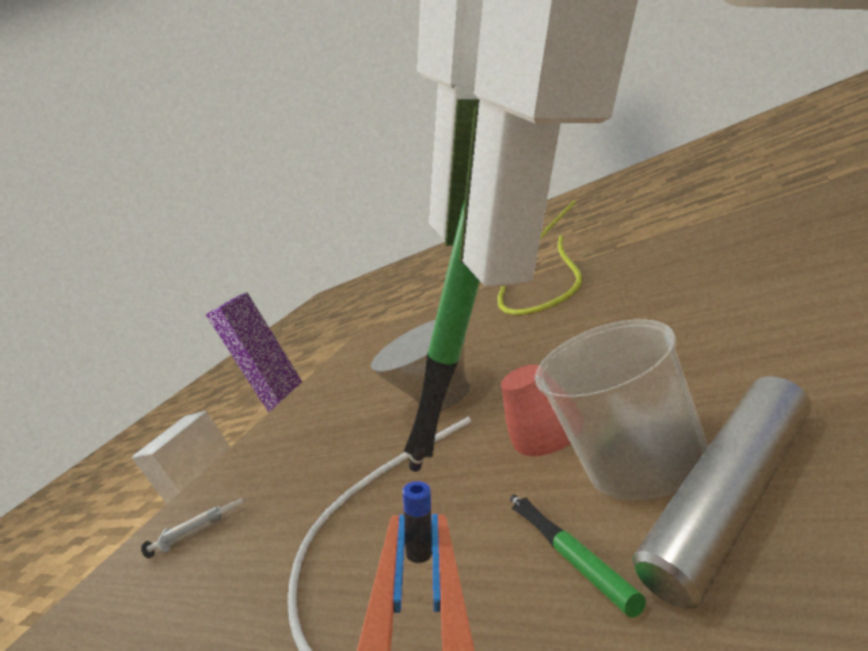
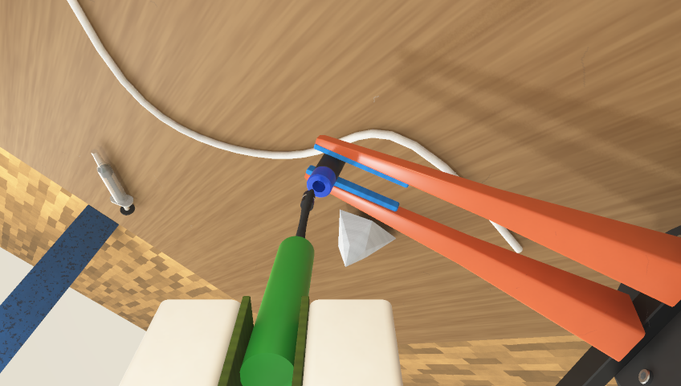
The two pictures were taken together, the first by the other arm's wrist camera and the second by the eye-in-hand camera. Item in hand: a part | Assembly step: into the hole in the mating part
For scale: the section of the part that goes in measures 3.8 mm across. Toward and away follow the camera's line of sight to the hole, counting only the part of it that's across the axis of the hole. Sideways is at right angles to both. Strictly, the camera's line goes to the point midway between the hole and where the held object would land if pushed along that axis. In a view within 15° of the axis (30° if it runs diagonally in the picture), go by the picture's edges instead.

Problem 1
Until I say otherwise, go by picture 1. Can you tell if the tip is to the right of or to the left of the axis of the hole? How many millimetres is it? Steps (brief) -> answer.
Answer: Tip at (414, 467), hole at (416, 489)
Gap along the axis ≈ 6.6 mm
Pushed straight in, it lands at (415, 486)
Its miss has a component of 1.2 px left
Scale that way ≈ 3.39 px/mm
Offset = 1.2 / 3.39 = 0.4 mm
So: 0.4 mm left

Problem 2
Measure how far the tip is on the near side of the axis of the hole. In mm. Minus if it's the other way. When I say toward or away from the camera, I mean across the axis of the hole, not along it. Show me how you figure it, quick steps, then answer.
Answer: Picture 1: tip at (414, 467), hole at (416, 489)
Picture 2: tip at (309, 196), hole at (318, 186)
Let g be the gap along the axis, d the offset away from picture 1's camera, and s the offset to the right in picture 1
s ≈ -0.4 mm
In picture 1 it looks 6.1 mm out along the axis: 0.8 g + 0.6 d = 6.1
In picture 2 it looks -1.1 mm across the axis (right is positive): -0.98 d - 0.2 s = -1.1
Solving: g = 6.7 mm, d = 1.2 mm
So: -1.2

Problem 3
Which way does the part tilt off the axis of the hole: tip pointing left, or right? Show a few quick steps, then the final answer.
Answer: Tip at (414, 467)
50 mm back along its center line: (453, 318)
If it were straight, that would be at (408, 303)
The difference has a component of 43.0 px right
At about 3.93 px/mm, that's 43.0 / 3.93 = 10.9 mm
Its back end leans asin(10.9 / 50) = 13° that way, so its tip points left
So: Left

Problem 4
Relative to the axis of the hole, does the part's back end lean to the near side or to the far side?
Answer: Near side
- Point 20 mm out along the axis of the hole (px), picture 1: (414, 429)
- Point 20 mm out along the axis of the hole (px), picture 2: (300, 218)
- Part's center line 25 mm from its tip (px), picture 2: (301, 228)
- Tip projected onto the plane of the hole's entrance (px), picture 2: (314, 186)
